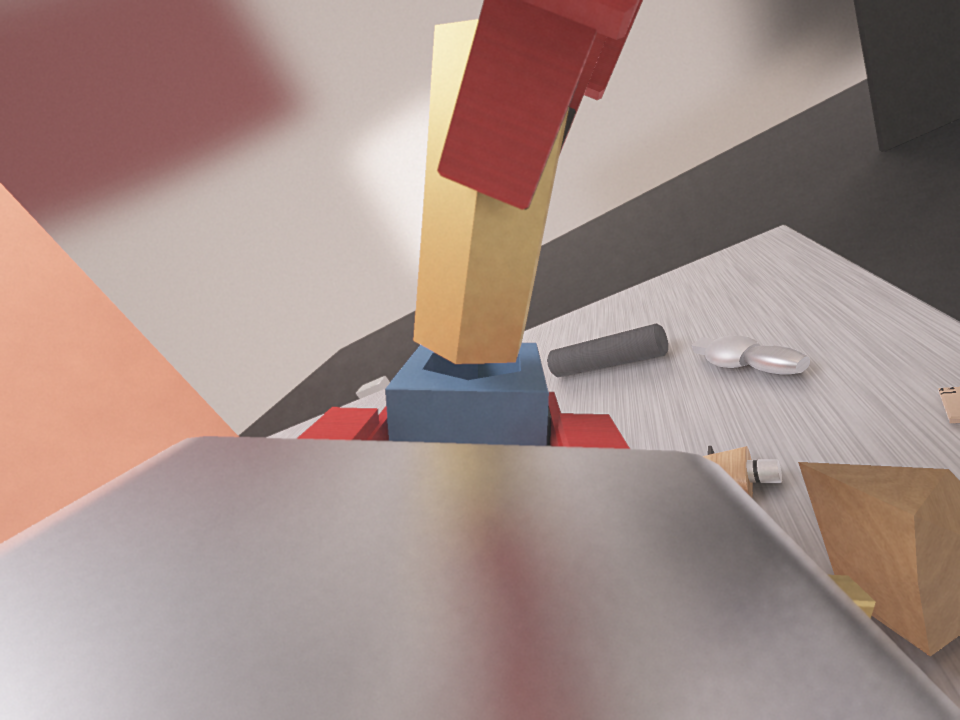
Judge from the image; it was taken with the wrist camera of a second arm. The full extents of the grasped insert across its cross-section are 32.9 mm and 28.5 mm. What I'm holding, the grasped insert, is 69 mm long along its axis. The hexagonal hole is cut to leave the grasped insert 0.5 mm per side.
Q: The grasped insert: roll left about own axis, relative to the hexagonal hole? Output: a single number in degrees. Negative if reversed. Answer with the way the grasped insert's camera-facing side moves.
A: 7
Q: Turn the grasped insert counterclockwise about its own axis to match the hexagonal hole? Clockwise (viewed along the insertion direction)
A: yes
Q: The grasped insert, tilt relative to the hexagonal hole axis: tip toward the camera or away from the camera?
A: away
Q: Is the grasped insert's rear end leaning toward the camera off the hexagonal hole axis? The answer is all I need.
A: yes
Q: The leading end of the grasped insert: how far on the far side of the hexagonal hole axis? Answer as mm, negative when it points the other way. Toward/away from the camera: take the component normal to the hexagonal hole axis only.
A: -9.4
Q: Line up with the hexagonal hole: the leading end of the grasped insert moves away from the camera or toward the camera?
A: away
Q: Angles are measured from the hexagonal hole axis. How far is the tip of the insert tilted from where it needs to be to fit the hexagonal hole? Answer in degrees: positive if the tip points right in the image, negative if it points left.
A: -8°
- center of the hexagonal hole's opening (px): x=473, y=361
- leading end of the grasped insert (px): x=470, y=340
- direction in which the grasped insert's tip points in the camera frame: [-0.14, 0.89, 0.43]
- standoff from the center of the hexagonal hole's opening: 9.4 mm
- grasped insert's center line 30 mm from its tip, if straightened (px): x=469, y=230
